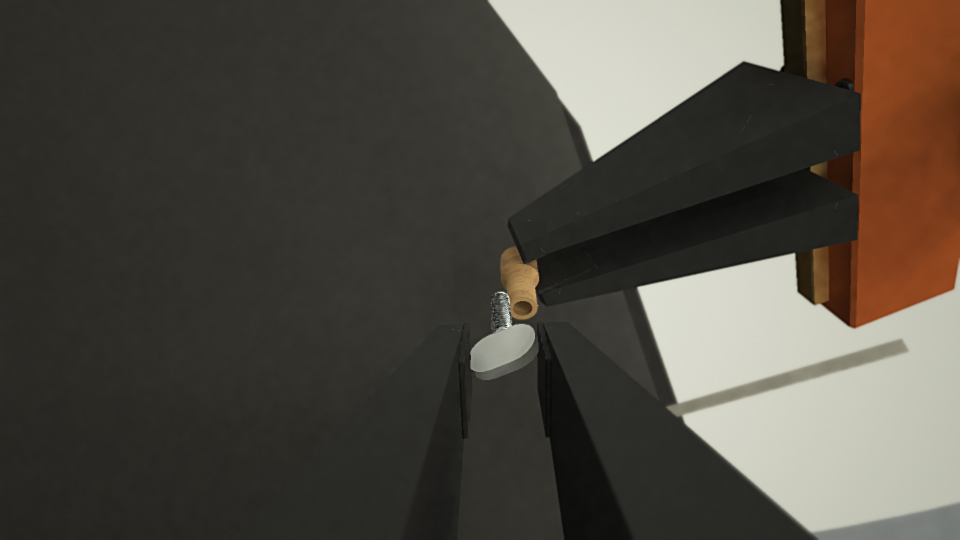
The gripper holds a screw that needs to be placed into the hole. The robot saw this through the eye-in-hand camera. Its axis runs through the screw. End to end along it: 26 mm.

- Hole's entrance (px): (522,308)
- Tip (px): (500,299)
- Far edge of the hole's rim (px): (522,315)
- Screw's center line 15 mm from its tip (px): (502,336)
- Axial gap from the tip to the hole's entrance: 2.7 mm
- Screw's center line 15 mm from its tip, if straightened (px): (501,339)
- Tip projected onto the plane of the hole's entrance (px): (499,292)
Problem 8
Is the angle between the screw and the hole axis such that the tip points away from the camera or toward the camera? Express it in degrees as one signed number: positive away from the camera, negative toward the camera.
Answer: 4
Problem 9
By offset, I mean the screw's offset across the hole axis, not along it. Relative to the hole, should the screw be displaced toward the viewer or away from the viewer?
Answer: Away from the viewer
